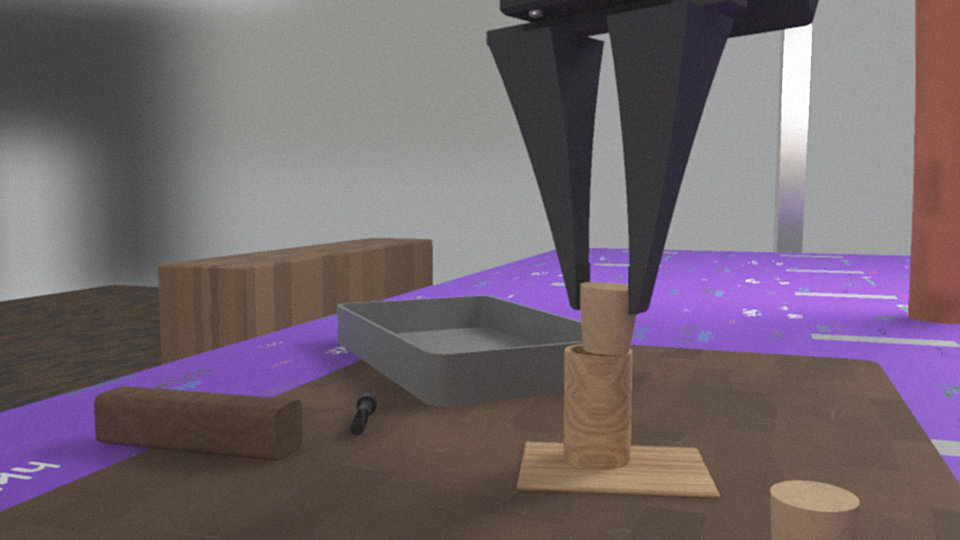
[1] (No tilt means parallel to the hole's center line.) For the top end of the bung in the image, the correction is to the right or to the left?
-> left
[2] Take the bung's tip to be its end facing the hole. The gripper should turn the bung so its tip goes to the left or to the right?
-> So the tip goes to the right.
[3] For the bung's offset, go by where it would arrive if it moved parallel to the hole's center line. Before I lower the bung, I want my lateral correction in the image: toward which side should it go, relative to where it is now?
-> The left.
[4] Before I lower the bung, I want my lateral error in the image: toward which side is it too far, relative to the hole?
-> The right.
